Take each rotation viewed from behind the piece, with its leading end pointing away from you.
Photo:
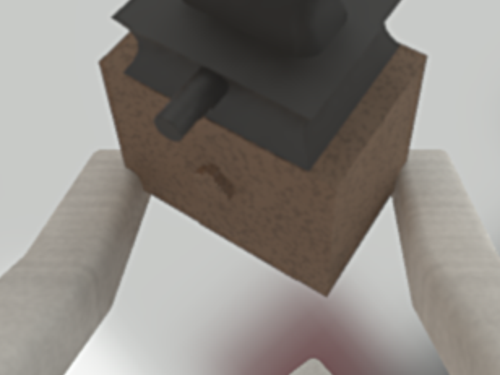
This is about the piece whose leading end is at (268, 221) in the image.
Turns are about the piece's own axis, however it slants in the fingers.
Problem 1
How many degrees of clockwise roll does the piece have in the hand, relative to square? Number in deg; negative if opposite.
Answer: 31
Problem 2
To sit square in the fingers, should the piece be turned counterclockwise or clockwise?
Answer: Counterclockwise
